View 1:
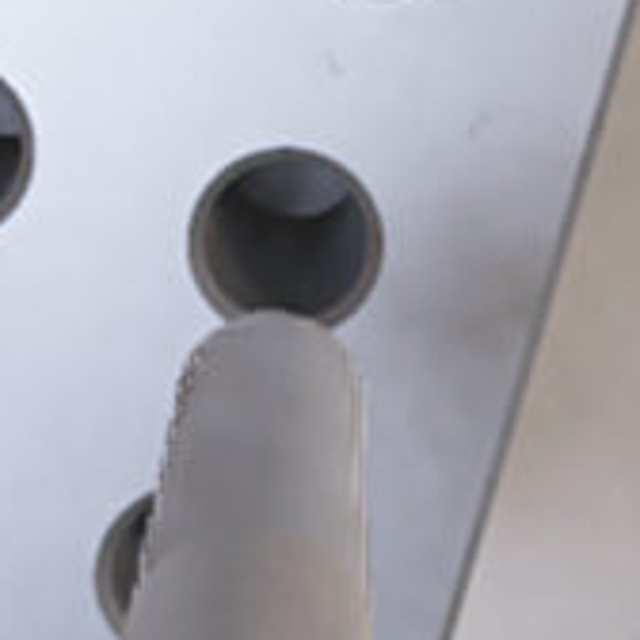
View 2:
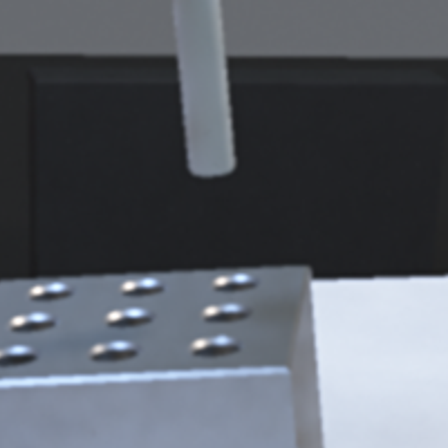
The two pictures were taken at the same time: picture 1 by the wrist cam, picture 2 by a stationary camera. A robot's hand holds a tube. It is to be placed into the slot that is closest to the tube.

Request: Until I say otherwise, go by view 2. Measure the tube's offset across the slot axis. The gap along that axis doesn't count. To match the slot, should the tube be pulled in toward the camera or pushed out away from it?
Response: Pushed out
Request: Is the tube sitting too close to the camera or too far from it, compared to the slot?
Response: Too close
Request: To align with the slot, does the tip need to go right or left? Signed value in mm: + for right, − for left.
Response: -0.2
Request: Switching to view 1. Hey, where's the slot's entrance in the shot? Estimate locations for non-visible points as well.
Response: (285, 244)
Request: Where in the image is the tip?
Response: (270, 400)
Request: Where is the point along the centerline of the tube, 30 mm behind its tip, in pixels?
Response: (255, 567)
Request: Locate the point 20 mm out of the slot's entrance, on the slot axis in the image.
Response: (277, 314)
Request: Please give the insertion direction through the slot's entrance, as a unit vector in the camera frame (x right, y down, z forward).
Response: [-0.06, -0.17, 0.98]
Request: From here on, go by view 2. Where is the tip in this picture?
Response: (212, 170)
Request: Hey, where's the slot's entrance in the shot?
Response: (225, 313)
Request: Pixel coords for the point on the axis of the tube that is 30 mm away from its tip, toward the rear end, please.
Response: (199, 38)
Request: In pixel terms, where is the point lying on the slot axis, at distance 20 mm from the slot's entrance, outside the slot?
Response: (217, 232)
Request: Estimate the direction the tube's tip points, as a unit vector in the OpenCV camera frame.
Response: [0.05, 0.90, 0.43]
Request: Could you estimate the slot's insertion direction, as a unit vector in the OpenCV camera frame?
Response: [0.06, 0.90, 0.43]
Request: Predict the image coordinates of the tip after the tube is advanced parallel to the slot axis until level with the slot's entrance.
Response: (226, 315)
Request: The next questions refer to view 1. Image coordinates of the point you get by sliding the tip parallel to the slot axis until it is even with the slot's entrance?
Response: (285, 263)
